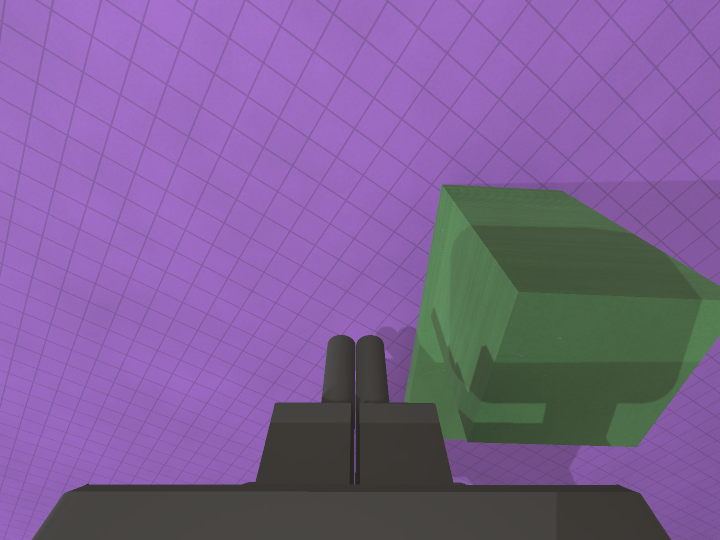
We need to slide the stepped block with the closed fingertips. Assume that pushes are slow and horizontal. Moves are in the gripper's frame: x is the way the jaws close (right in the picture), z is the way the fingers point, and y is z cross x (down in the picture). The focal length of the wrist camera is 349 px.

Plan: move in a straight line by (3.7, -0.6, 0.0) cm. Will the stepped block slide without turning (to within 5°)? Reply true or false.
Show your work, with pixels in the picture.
The push goes from (355, 346) to (470, 334).
In the picture, it goes mostly right.
The center of mass is at (504, 316). Projected to the push's height, it's at (512, 330).
The push's line passes through the center of mass.
Pushing right, through the center of mass, slides it with almost no turn.
Answer: true
